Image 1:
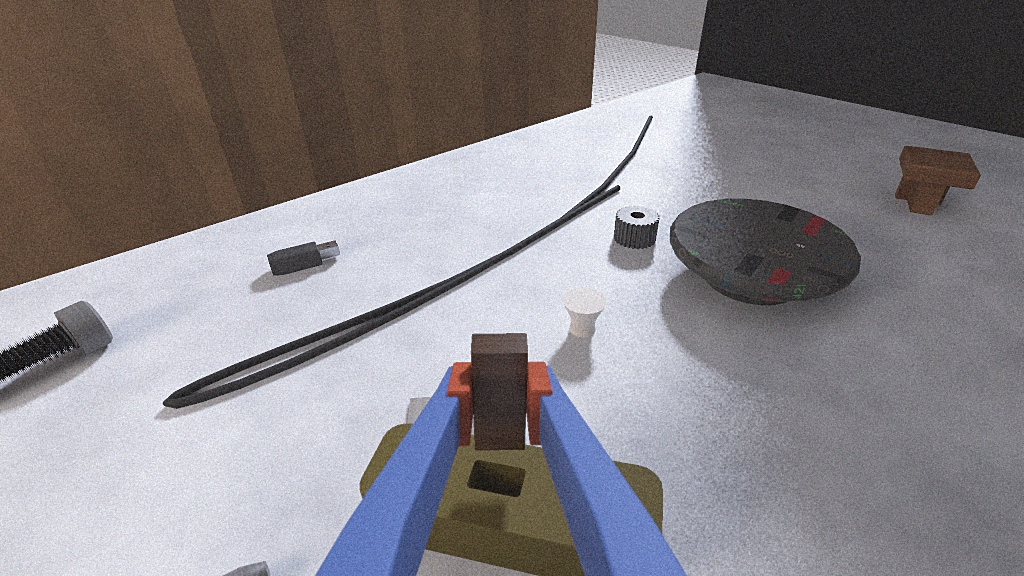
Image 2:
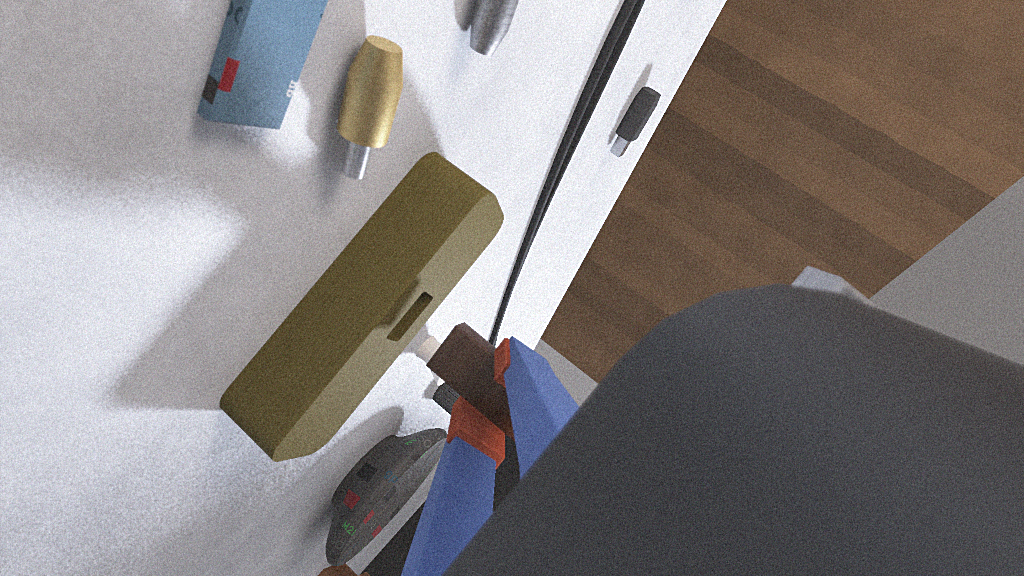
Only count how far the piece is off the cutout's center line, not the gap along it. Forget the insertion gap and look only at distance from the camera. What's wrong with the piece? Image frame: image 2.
Too far from the camera.
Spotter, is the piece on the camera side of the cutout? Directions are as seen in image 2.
No
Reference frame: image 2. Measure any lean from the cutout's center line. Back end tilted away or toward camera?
away
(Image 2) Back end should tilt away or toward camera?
toward
